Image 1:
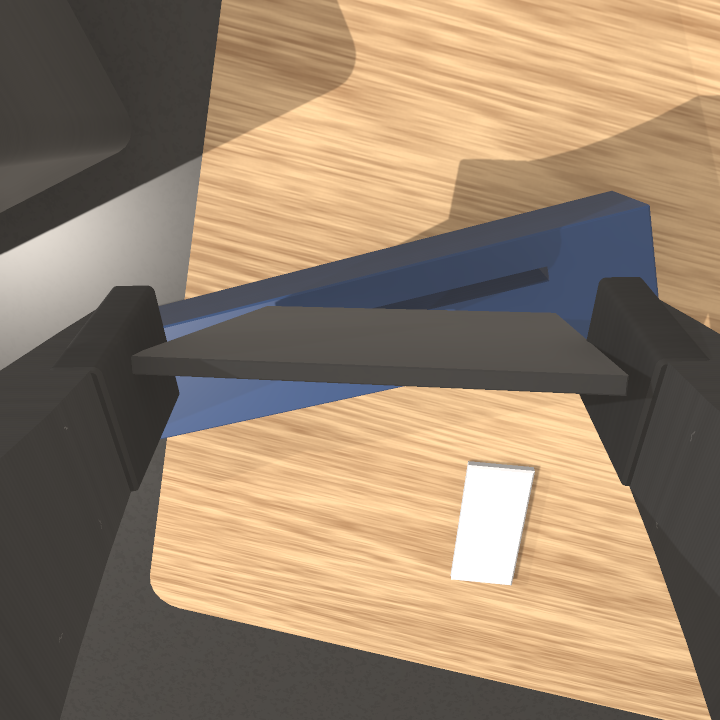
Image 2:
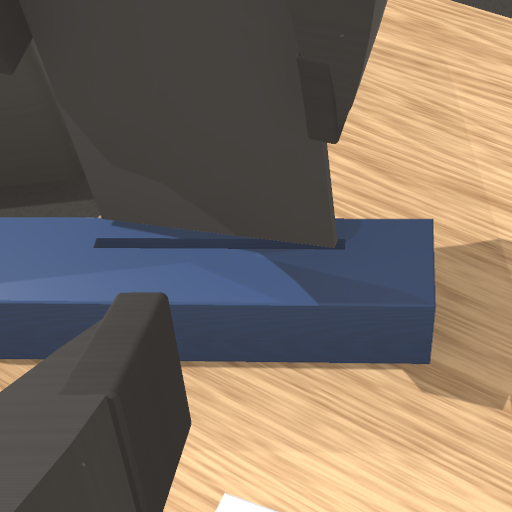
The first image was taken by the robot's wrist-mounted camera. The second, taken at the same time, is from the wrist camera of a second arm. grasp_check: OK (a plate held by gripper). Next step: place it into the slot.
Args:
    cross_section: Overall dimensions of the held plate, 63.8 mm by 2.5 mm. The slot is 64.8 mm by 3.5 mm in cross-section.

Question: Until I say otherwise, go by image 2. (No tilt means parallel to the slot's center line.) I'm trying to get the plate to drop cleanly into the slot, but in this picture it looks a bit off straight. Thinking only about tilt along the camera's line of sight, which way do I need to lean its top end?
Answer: Toward the camera

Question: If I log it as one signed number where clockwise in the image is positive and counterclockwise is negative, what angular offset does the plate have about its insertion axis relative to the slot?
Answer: 14°

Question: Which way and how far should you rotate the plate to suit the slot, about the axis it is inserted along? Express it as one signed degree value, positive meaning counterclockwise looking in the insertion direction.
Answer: +14°
